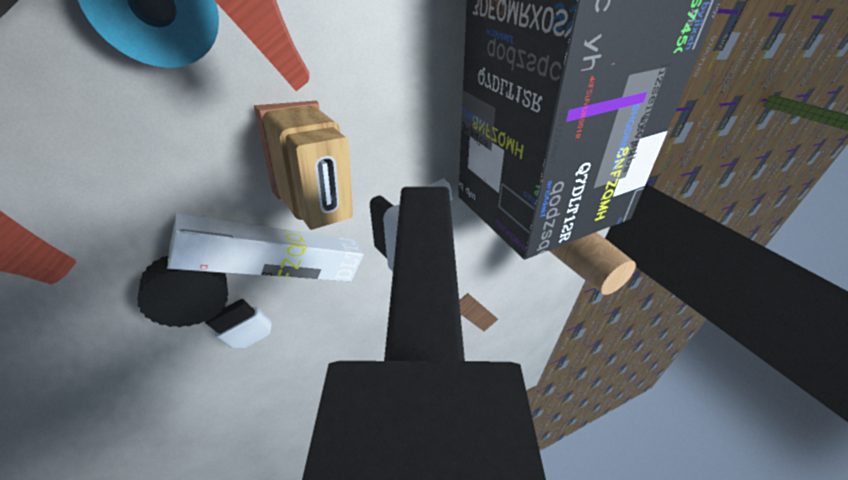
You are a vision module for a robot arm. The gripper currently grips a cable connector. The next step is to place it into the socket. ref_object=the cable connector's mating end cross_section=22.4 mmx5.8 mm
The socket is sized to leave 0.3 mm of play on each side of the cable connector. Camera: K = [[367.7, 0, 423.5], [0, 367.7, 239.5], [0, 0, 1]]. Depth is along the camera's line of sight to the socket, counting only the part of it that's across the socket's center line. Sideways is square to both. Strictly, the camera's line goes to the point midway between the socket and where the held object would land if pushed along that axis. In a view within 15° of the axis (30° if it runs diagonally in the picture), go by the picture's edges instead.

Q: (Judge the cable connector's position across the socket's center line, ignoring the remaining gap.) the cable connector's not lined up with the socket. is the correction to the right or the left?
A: to the left
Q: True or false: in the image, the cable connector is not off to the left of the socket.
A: True
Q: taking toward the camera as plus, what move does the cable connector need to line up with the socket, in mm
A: +5.7 mm
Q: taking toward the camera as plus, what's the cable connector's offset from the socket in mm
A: -5.7 mm
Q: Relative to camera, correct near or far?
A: Near
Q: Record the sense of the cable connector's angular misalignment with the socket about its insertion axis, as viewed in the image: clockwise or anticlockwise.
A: anticlockwise
